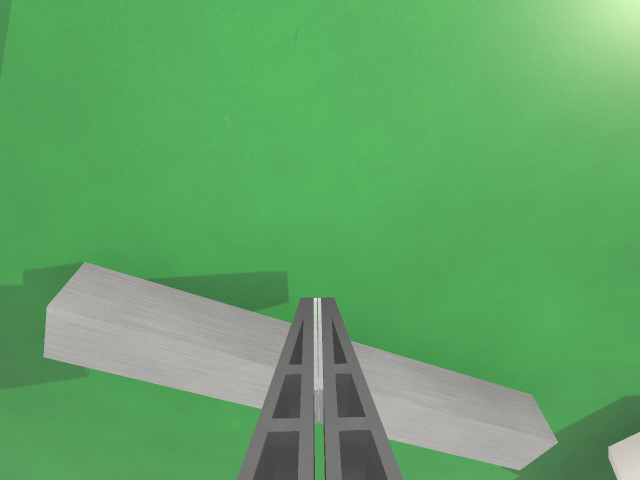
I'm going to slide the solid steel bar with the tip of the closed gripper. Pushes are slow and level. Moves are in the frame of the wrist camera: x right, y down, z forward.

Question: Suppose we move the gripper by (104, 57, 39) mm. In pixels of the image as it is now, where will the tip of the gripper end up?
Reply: (587, 443)

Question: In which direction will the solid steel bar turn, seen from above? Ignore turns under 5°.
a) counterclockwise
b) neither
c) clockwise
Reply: b
